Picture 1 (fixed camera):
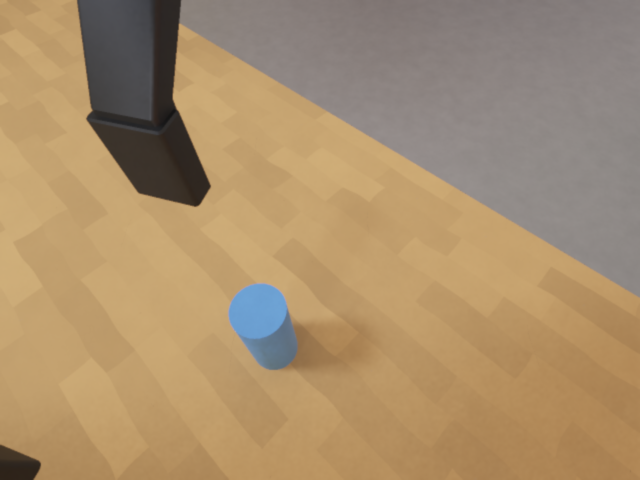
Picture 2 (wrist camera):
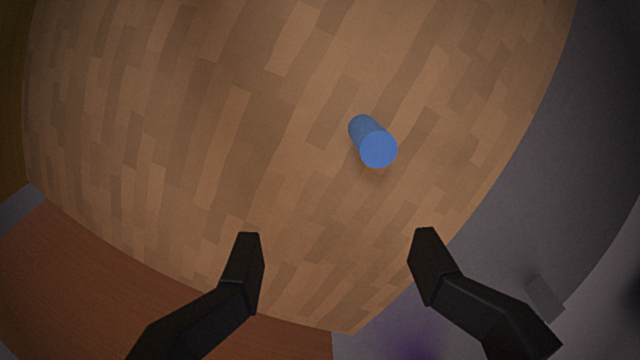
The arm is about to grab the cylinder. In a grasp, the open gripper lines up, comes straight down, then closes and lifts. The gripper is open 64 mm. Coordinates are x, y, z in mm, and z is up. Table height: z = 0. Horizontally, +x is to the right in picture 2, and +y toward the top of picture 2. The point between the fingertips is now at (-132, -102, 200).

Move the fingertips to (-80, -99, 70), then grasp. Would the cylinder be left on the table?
No.
